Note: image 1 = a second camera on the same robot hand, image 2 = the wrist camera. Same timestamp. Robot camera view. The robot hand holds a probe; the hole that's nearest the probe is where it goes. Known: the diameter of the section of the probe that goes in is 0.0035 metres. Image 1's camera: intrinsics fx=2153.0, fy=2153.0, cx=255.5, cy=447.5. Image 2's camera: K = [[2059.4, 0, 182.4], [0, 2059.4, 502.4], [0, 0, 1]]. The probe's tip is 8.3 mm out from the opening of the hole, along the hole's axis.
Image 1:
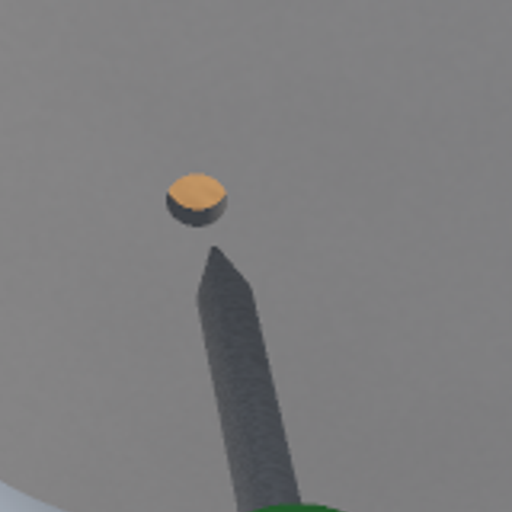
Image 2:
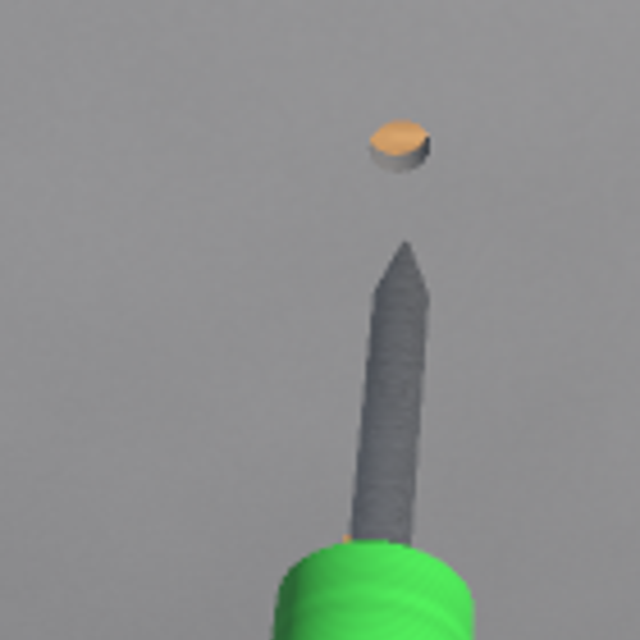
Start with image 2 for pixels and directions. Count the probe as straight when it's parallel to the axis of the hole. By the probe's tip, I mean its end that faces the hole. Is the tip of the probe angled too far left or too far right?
Too far right
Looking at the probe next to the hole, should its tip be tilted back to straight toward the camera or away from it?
Its tip should be tilted back away from the camera.
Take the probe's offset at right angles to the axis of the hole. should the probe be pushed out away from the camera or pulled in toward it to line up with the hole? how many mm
pulled in toward the camera, 2 mm
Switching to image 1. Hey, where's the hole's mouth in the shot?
(197, 200)
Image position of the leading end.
(214, 249)
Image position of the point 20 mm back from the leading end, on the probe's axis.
(256, 446)
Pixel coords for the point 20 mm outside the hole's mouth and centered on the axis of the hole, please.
(193, 377)
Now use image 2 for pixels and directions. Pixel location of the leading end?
(405, 244)
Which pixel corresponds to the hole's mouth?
(399, 147)
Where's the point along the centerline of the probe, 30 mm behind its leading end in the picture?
(376, 591)
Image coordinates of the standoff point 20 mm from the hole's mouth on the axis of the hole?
(419, 332)
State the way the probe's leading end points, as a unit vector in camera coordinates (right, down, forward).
[0.13, -0.72, 0.68]
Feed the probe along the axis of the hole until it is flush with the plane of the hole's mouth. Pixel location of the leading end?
(398, 171)
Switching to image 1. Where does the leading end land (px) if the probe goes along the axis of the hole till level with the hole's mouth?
(214, 181)
